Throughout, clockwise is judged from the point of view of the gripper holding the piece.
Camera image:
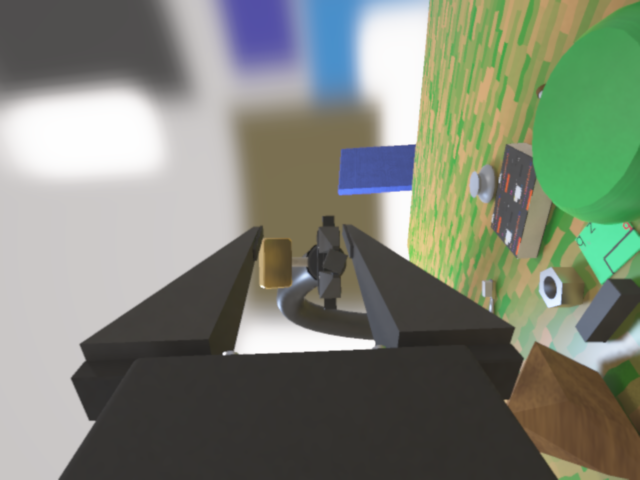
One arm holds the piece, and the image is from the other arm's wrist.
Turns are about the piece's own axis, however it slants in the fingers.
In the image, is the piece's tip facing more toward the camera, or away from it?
toward
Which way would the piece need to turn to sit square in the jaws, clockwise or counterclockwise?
clockwise
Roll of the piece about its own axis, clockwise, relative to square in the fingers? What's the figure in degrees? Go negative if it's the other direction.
-23
